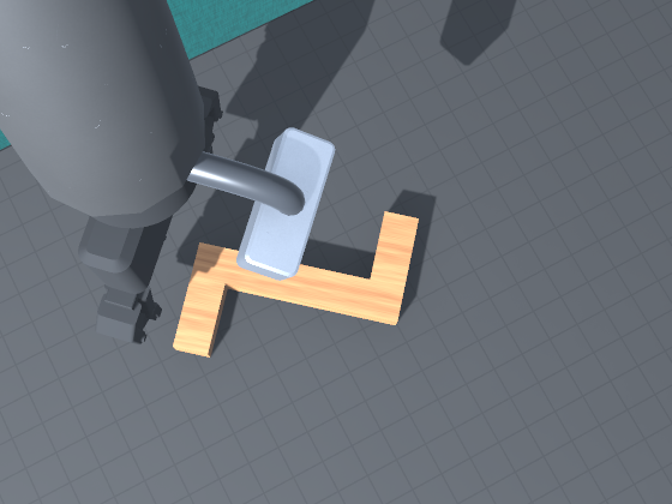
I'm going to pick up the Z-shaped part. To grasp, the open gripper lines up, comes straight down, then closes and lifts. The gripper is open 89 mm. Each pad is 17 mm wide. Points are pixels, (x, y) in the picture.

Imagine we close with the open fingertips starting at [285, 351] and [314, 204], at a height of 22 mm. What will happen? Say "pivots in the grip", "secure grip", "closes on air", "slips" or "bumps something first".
closes on air
